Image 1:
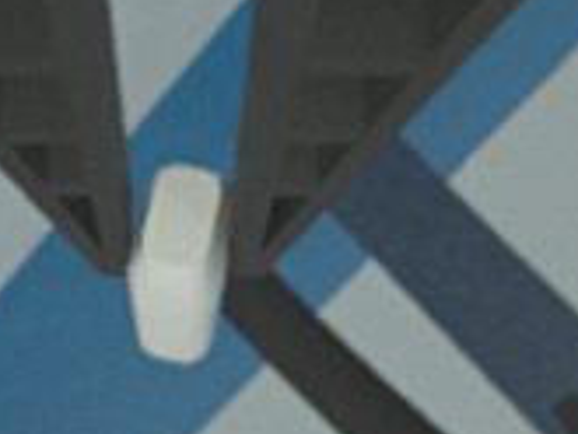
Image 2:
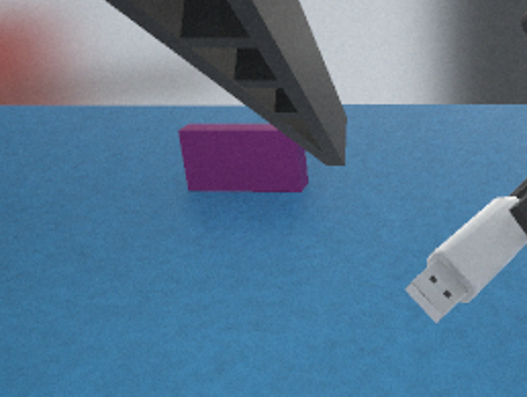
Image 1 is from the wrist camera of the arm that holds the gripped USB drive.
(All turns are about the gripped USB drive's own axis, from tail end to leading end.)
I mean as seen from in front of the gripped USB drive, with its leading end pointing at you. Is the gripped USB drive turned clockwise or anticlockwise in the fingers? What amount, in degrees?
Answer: 12° anticlockwise
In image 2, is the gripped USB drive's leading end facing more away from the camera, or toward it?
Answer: Toward
